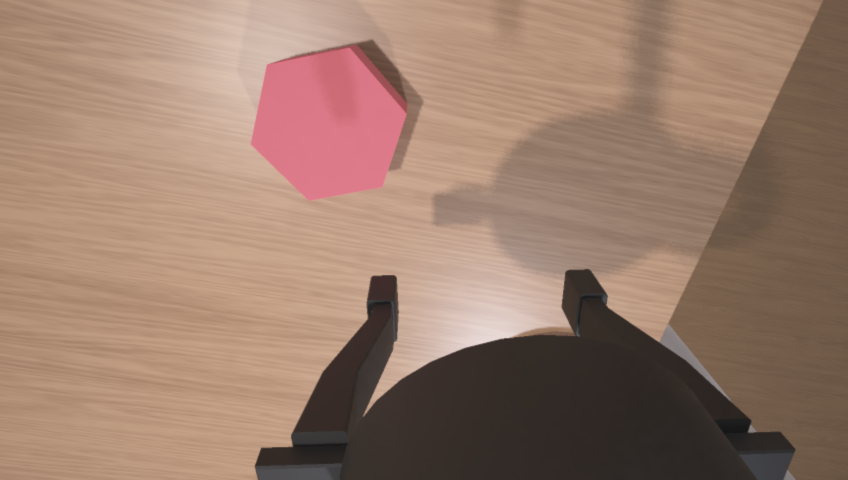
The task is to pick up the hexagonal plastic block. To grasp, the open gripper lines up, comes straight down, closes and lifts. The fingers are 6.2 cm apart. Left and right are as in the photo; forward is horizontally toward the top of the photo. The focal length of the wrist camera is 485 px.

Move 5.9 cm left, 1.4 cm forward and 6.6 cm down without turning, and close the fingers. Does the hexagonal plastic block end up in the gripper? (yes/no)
no
